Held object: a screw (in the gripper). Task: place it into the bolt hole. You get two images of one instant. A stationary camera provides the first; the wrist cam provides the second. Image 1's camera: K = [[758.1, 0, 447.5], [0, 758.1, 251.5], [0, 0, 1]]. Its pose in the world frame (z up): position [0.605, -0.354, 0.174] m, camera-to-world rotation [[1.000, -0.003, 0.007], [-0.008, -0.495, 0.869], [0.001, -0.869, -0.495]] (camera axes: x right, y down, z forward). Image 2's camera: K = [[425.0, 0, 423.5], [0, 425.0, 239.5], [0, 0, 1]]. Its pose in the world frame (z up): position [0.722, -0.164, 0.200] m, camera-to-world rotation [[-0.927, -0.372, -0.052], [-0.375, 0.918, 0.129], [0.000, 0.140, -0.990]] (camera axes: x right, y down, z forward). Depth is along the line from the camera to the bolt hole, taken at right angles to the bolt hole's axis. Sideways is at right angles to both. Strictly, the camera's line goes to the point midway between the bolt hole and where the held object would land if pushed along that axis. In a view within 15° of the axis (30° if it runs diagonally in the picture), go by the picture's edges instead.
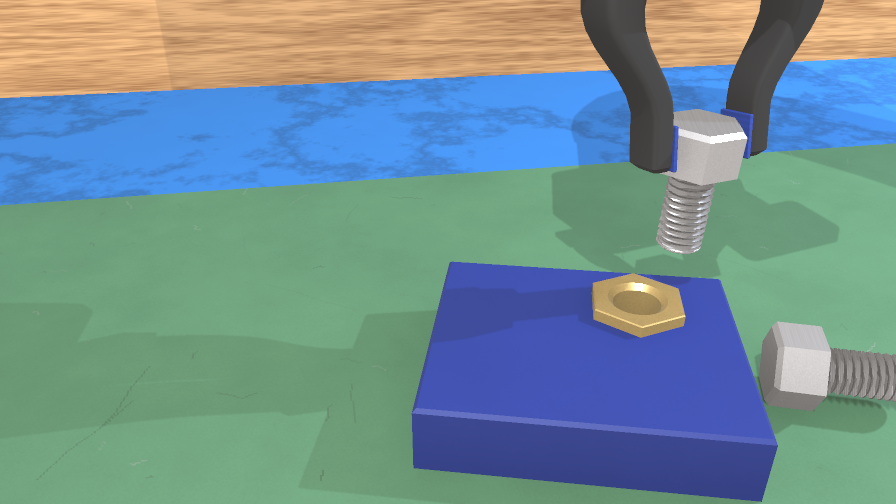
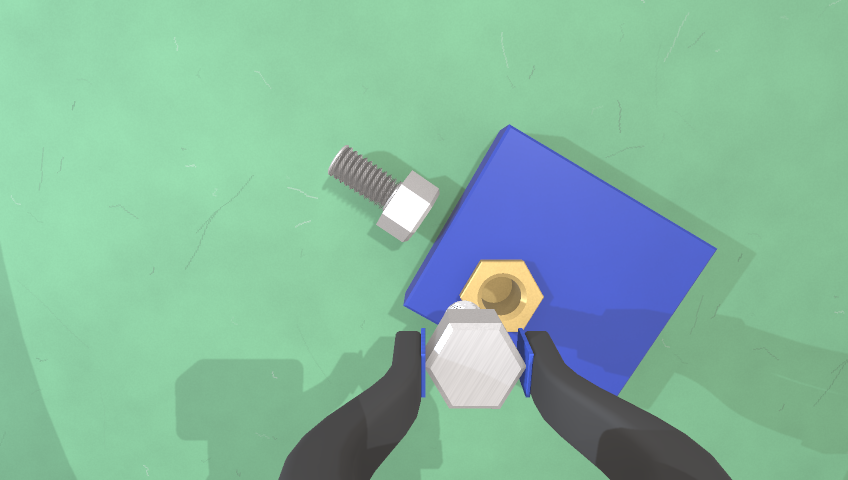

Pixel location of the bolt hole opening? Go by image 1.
(637, 298)

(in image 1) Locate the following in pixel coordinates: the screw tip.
(678, 243)

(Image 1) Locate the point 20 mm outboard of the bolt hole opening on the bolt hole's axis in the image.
(645, 248)

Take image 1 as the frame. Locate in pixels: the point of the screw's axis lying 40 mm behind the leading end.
(700, 137)

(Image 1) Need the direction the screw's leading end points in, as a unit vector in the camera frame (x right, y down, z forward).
[-0.03, 0.86, 0.51]

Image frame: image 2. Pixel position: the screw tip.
(463, 319)

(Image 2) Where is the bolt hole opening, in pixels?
(502, 297)

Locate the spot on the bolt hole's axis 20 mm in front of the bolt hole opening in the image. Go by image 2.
(512, 312)

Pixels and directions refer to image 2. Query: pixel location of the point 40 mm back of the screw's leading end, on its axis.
(473, 361)

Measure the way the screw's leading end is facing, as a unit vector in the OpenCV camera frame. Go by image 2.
[0.02, -0.11, 0.99]

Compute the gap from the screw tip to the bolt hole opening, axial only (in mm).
16.1 mm

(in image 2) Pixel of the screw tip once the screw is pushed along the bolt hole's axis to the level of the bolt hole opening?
(460, 307)

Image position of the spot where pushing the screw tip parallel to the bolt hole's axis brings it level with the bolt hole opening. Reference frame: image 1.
(671, 282)

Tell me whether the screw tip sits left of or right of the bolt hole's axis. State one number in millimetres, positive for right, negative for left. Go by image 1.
10.6

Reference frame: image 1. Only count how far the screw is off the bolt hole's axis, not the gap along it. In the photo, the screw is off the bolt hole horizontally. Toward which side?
The right side

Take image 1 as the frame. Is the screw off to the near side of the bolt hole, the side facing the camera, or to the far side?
far

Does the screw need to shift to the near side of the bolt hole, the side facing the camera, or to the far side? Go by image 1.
near

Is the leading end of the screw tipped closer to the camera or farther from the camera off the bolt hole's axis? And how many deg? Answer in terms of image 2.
farther, 2°

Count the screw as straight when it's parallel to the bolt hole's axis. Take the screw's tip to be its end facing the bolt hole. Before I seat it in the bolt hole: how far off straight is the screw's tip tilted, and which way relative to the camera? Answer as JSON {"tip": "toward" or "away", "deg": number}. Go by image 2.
{"tip": "away", "deg": 2}
